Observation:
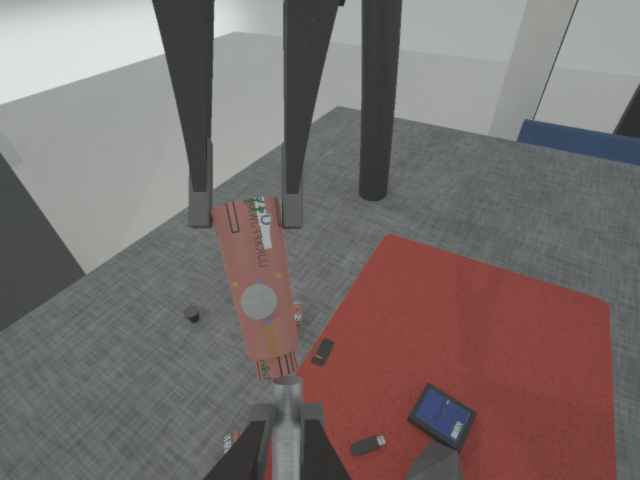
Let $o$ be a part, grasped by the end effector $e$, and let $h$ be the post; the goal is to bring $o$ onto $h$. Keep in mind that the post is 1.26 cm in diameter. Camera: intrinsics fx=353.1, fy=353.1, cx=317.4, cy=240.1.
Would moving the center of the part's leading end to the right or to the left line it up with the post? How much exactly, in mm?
4.0 mm right

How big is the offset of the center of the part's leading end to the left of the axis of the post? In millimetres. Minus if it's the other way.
+4.0

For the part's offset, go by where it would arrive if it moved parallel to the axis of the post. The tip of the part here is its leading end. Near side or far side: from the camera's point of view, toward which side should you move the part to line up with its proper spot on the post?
Near side

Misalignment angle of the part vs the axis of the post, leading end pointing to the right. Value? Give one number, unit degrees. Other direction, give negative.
+11.3

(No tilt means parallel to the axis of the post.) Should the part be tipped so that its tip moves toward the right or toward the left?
Its tip should move toward the left.

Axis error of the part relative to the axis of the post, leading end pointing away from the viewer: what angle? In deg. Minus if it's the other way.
+0.4
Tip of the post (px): (287, 380)
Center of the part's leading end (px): (278, 371)
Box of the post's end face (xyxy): [272, 375, 302, 385]
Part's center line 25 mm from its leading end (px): (266, 312)
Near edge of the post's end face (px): (288, 385)
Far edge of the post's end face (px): (287, 375)
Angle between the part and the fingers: 11.4°
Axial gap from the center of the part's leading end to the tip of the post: 3.0 mm
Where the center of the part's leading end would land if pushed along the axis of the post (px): (278, 379)
